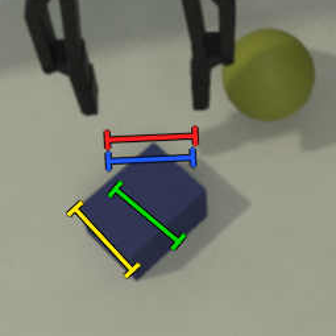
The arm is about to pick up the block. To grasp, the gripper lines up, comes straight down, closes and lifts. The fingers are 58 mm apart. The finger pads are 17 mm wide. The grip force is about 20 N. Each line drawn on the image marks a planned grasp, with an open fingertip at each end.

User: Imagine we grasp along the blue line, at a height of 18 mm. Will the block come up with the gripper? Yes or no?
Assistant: No
